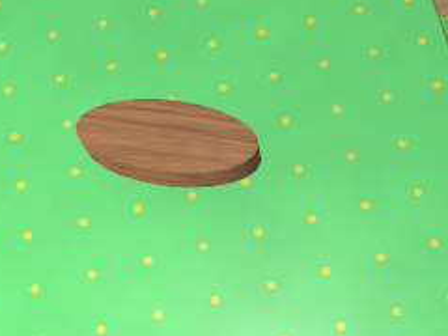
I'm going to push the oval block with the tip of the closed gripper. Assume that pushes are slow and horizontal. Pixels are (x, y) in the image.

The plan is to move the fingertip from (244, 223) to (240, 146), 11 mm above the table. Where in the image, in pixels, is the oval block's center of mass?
(169, 143)

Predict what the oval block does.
It slides, and turns counterclockwise by about 20° (seen from above).
